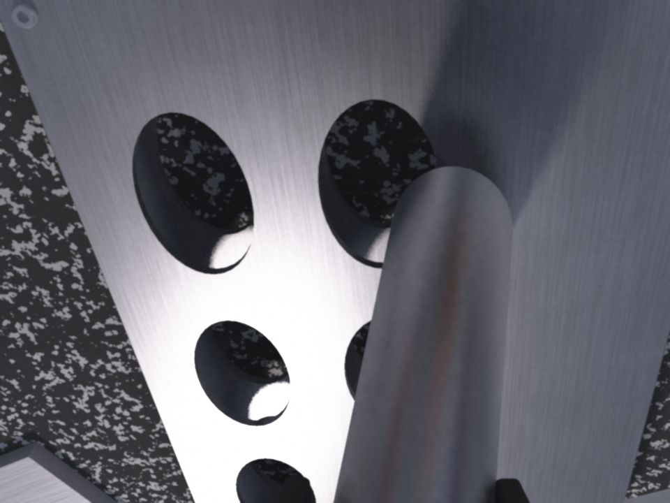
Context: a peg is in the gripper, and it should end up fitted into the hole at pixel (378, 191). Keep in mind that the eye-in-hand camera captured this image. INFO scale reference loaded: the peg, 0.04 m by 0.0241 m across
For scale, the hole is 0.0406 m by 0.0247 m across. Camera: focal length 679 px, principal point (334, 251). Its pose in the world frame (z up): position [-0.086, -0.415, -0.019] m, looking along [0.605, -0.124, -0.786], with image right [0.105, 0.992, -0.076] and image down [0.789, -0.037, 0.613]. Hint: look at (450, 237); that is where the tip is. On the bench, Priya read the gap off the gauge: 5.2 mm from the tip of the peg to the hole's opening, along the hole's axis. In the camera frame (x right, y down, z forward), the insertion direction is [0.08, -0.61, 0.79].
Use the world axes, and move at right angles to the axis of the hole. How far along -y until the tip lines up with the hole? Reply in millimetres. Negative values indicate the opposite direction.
+14.0
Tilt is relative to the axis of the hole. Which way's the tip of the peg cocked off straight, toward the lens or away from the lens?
Toward
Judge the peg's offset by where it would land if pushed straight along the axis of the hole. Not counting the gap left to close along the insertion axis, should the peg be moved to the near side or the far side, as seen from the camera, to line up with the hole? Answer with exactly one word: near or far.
near
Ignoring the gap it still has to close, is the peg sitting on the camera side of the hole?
No
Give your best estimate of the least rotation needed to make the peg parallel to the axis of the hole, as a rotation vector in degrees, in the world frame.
[-9, -13, 0]
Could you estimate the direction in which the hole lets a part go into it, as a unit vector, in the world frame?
[0.00, 0.00, -1.00]
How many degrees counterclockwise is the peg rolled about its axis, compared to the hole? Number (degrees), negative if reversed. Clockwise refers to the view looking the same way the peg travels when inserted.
-4
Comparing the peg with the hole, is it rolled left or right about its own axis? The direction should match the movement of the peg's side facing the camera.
Right
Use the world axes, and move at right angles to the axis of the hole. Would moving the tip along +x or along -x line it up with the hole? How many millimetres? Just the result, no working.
-x, 8.4 mm
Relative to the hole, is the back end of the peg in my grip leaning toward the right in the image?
No
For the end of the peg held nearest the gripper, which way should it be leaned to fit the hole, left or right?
right
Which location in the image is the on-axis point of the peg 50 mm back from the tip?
(417, 479)
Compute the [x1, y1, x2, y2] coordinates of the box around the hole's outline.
[318, 99, 439, 268]
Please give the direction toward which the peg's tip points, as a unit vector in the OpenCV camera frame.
[0.21, -0.78, 0.60]
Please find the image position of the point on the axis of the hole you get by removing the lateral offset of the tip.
(378, 206)
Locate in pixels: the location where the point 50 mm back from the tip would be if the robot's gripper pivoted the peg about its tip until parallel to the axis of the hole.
(470, 445)
